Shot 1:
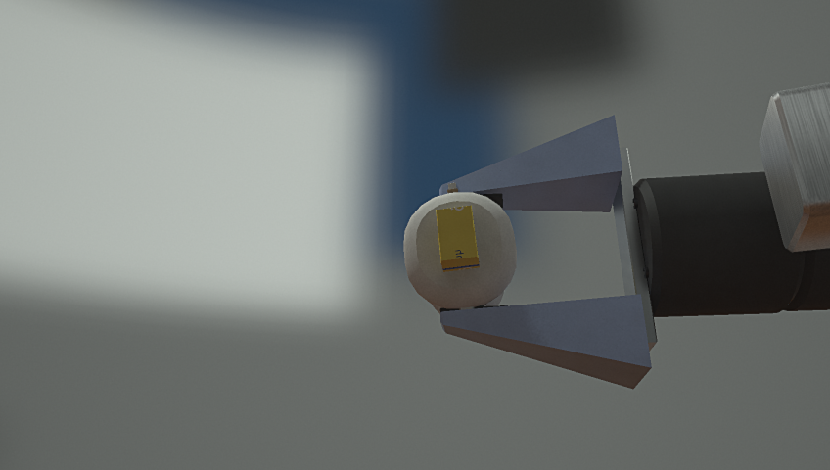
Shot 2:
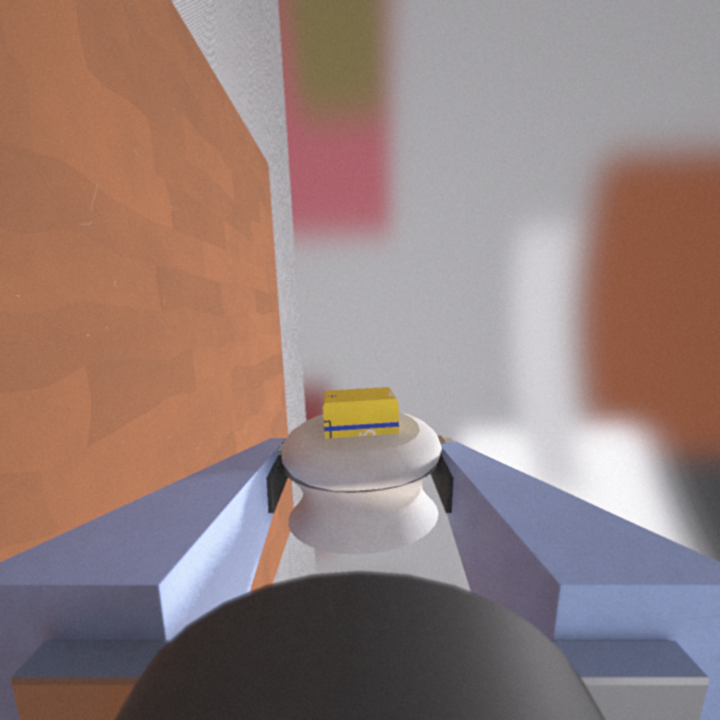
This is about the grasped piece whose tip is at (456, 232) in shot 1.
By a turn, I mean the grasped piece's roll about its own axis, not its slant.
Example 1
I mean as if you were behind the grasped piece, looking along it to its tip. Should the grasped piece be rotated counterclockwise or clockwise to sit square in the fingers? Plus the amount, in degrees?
Counterclockwise, 5°

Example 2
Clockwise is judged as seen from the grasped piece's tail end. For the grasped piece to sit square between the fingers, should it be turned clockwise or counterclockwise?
Counterclockwise

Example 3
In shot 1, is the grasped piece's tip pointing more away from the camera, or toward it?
Toward

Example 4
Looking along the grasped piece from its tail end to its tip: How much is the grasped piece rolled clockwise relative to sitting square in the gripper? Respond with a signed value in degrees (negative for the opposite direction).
5
